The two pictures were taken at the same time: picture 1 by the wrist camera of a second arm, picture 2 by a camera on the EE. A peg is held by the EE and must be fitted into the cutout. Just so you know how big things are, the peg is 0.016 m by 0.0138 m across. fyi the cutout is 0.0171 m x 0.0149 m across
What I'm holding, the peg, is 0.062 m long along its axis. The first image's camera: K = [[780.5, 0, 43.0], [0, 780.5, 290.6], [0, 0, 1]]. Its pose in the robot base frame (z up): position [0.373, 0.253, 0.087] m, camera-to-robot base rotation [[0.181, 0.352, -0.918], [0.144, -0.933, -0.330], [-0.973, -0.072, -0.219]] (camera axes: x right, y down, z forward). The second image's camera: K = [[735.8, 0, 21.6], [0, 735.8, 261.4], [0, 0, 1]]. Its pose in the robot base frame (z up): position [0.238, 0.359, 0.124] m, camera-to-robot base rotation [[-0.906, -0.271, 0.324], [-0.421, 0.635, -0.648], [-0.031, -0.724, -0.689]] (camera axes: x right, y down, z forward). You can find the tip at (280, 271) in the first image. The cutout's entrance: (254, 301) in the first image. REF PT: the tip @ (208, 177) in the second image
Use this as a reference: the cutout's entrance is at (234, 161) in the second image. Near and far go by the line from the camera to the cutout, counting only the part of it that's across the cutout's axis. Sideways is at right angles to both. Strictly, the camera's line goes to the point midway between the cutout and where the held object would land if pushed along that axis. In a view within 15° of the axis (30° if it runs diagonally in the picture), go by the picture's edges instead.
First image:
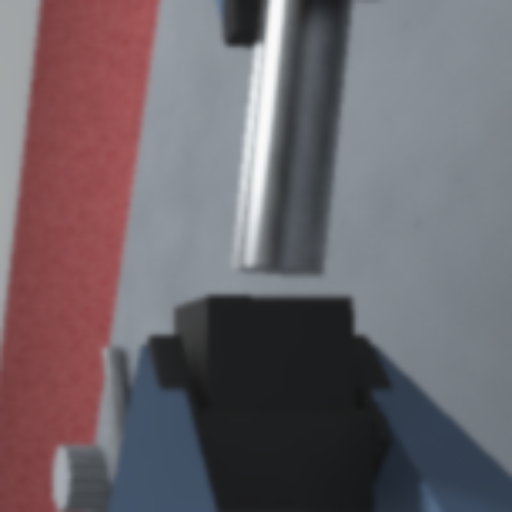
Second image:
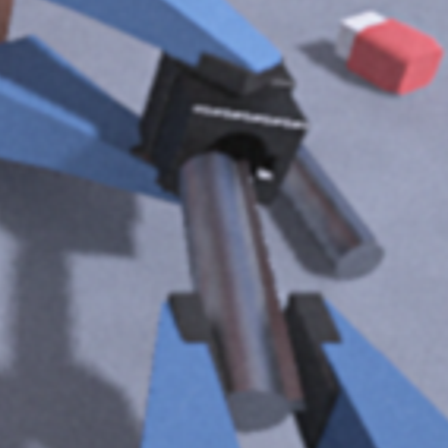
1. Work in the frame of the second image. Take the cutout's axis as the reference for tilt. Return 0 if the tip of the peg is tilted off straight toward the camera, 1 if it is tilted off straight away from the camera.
0
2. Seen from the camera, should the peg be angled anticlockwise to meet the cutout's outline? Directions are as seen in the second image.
No
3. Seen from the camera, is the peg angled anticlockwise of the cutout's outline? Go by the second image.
Yes
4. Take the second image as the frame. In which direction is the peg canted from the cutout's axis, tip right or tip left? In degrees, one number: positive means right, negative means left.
+6.3
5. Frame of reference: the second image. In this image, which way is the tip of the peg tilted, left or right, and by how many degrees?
Right, 6.3 degrees
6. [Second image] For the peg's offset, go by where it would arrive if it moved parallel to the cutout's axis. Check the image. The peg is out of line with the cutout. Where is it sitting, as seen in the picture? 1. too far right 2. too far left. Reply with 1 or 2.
2
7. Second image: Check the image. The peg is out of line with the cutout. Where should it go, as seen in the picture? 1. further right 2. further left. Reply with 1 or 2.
1
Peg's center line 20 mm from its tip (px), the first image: (293, 154)
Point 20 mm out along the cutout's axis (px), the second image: (256, 212)
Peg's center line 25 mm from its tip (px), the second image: (221, 255)
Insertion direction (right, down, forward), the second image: [-0.01, -0.65, 0.76]
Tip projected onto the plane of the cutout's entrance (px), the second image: (204, 166)
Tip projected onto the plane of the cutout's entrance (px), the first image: (281, 298)
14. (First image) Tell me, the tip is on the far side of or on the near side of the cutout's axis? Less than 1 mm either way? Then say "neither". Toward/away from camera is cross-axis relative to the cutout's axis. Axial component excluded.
Near side
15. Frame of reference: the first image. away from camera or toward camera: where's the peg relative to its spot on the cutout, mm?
toward camera, 5.5 mm
